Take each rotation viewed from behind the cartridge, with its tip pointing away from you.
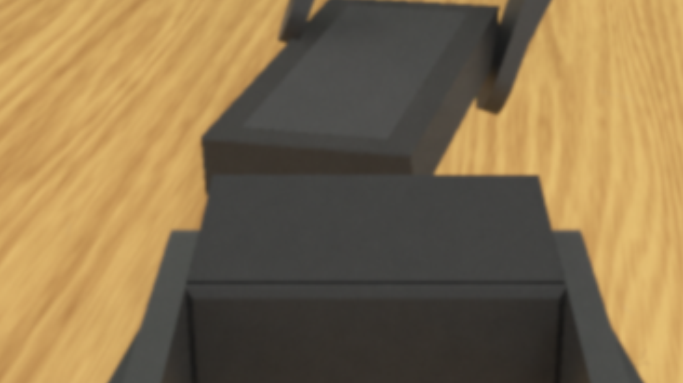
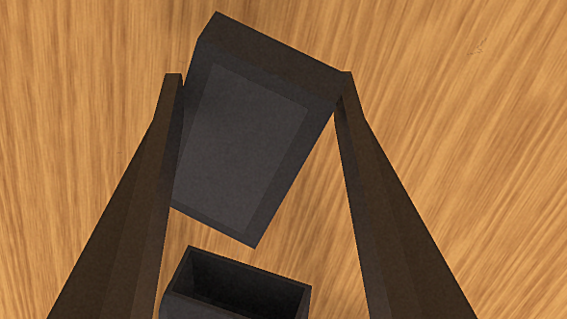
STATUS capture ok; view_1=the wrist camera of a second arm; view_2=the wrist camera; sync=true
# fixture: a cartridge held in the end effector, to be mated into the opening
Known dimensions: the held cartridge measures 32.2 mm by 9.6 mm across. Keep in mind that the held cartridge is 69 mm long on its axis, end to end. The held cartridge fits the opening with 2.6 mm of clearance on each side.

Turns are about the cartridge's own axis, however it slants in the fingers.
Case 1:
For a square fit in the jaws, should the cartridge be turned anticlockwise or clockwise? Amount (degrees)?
22.5 degrees anticlockwise
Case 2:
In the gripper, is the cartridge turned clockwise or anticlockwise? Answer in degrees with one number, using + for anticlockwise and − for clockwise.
-22.5
